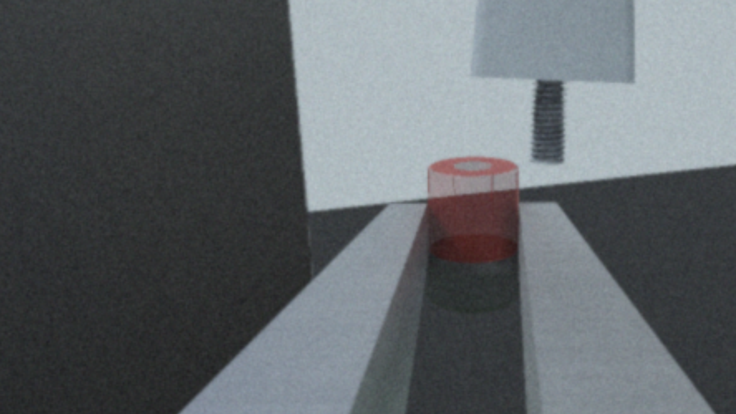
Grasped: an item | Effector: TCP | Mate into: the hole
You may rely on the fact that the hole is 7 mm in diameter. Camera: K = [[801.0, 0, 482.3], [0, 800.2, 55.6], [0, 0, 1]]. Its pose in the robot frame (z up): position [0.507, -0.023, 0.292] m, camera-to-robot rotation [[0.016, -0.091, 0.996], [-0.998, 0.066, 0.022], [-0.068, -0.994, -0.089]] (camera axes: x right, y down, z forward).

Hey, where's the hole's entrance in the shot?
(473, 165)
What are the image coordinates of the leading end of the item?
(546, 162)
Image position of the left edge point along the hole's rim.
(453, 165)
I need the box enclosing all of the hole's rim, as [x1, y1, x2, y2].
[453, 161, 492, 170]
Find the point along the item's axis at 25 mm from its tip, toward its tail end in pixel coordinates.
(552, 10)
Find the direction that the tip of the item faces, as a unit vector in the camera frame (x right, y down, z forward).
[-0.04, 1.00, 0.02]
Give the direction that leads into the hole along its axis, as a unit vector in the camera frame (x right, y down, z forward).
[0.01, 1.00, 0.09]
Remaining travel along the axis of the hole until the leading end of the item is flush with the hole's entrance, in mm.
3 mm
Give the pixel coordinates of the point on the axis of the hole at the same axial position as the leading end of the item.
(472, 148)
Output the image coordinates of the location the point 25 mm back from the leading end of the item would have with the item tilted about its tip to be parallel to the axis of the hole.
(546, 9)
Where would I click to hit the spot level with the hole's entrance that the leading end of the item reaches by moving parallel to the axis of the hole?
(546, 181)
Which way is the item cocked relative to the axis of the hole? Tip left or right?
left
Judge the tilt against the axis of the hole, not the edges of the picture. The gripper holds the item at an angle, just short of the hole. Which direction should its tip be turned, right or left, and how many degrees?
Right, 3 degrees
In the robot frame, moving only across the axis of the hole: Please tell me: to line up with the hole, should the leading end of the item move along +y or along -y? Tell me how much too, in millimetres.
+y, 12 mm
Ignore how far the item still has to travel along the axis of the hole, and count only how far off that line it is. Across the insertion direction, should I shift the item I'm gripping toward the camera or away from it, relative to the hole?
I should shift it away from the camera.
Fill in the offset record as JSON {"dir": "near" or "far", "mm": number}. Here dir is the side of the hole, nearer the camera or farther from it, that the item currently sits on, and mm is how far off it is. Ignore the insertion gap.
{"dir": "near", "mm": 11}
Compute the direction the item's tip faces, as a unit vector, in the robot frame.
[-0.07, 0.10, -0.99]
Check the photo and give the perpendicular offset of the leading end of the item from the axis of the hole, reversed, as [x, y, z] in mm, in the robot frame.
[11.5, 12.4, 0.7]
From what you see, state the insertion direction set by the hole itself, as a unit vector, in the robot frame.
[0.00, 0.06, -1.00]
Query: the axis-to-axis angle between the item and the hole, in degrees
5°
